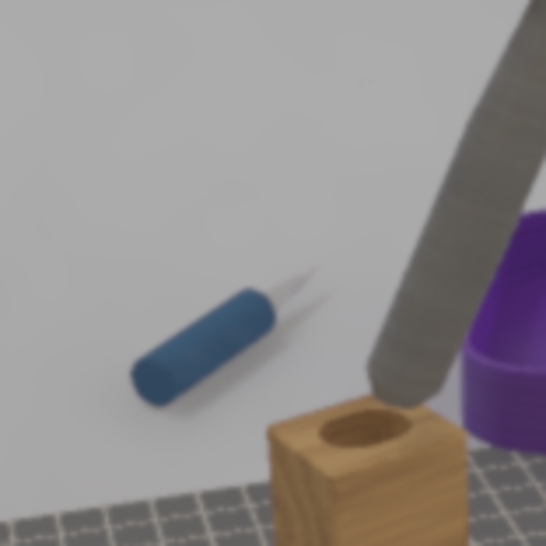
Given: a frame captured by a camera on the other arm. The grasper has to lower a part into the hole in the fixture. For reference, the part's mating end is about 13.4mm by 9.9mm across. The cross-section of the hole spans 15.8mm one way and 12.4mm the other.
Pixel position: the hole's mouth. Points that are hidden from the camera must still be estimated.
(365, 428)
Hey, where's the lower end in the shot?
(394, 398)
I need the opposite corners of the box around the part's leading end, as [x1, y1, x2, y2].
[371, 387, 417, 409]
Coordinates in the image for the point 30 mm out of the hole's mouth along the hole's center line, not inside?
(356, 253)
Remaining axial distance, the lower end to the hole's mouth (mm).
5.9 mm
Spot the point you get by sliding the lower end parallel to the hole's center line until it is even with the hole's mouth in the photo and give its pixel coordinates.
(395, 431)
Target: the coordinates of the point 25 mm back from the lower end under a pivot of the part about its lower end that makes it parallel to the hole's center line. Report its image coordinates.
(388, 250)
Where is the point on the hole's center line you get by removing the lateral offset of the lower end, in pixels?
(363, 395)
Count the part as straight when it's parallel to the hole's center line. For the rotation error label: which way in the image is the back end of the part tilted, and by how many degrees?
Right, 23°
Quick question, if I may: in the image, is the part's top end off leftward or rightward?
It is off 23° rightward.
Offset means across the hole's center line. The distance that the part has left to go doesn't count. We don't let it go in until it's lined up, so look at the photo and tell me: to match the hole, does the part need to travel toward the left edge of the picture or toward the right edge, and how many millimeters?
Toward the left edge, 4.9 mm
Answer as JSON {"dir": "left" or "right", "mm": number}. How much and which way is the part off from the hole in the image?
{"dir": "right", "mm": 4.9}
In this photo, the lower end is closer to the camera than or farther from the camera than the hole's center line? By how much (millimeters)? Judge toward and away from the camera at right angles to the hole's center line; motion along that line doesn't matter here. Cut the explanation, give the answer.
1.6 mm closer
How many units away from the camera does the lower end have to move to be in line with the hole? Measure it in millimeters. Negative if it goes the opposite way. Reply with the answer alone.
1.6
